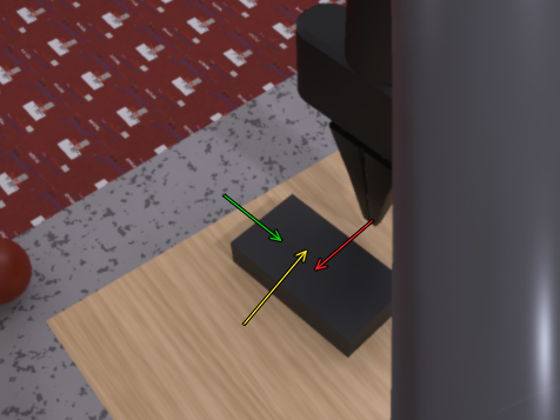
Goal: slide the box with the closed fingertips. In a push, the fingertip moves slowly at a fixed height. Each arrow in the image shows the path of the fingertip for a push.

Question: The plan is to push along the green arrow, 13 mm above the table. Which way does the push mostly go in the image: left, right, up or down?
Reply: right

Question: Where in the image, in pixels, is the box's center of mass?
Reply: (318, 272)

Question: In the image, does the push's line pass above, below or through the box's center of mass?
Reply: Through it

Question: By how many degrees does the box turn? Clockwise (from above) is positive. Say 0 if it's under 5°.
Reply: 0
